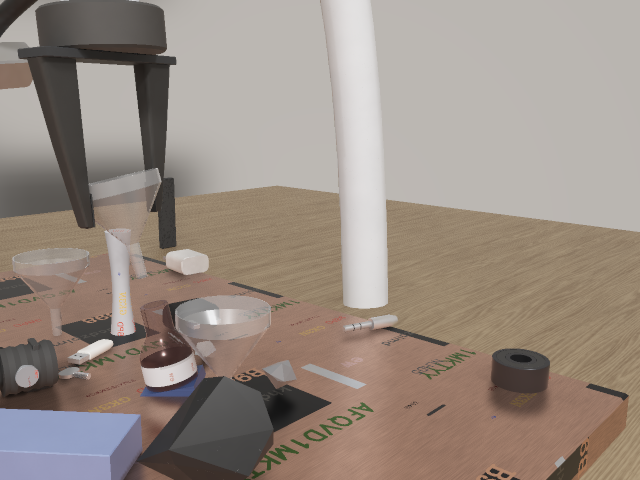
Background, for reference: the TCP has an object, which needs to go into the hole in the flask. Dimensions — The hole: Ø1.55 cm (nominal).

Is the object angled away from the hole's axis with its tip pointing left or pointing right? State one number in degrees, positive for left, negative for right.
-2
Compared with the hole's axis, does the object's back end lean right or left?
Left
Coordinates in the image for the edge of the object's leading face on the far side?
(142, 276)
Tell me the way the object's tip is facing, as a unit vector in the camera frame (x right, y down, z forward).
[0.23, 0.96, 0.18]
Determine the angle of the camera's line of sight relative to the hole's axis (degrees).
76 degrees
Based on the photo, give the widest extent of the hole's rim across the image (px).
22 px
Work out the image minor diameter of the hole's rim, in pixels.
5 px
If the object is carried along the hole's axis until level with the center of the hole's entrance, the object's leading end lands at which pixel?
(149, 305)
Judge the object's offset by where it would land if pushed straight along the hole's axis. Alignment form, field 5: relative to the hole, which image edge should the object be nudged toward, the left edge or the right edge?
Right edge
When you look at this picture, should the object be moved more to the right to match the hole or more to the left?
right
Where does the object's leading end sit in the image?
(142, 277)
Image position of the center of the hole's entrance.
(153, 304)
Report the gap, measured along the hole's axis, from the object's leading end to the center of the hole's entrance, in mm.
22.0 mm
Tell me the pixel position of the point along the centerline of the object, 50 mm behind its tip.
(122, 211)
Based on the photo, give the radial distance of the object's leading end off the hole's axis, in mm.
3.3 mm
